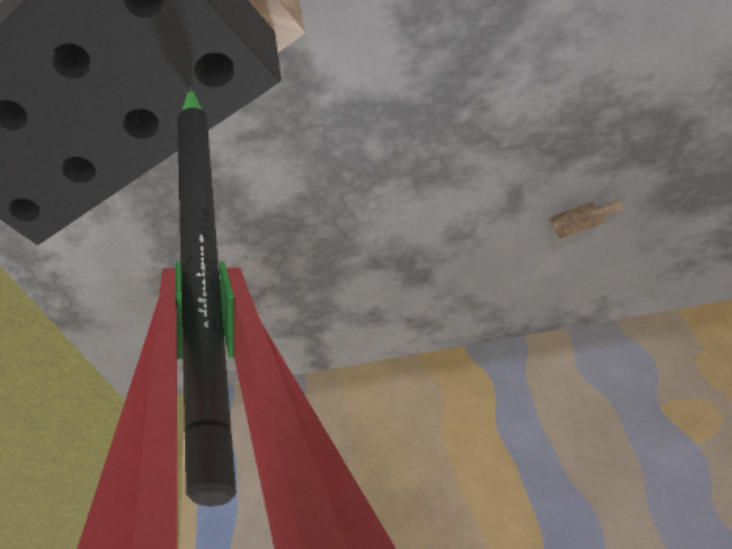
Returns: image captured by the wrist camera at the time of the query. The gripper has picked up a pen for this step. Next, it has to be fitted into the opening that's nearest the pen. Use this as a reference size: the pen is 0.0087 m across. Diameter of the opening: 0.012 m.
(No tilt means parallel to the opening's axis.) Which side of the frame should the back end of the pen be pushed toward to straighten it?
Left
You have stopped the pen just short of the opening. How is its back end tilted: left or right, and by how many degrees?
Right, 3°
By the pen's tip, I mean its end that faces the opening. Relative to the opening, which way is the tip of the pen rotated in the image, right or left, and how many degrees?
Left, 3 degrees
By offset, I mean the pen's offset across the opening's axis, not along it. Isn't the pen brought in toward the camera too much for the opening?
No
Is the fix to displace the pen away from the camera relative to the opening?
No
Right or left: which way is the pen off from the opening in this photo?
It's off to the left.
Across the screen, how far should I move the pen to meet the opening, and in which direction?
7.0 mm to the right
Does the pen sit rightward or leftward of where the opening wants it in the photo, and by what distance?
Leftward, 7.0 mm
